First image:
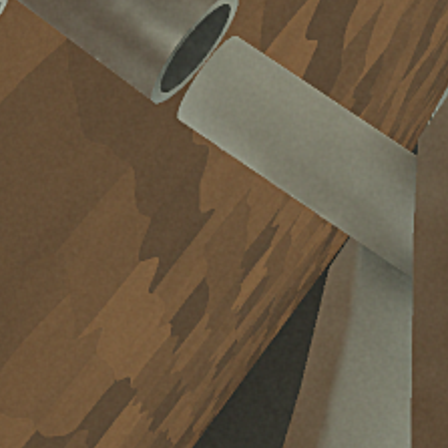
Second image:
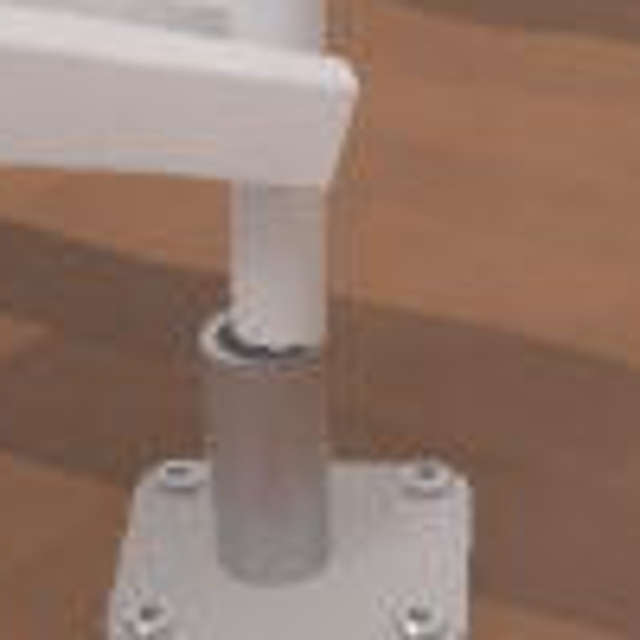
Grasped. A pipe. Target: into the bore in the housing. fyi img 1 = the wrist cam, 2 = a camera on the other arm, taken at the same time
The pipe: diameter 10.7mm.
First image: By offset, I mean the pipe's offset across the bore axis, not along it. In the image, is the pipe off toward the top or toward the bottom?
Bottom

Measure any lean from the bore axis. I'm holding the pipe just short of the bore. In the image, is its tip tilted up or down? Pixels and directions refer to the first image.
Down

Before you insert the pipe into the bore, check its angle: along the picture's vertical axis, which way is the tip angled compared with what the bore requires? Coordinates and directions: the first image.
Down

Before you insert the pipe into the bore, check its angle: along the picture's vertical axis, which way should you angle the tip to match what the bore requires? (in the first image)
Up

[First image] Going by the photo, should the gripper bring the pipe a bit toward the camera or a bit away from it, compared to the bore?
A bit toward the camera, 2.5 mm.

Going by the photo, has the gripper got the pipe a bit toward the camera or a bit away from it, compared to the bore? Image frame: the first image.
A bit away from the camera, 2.5 mm.
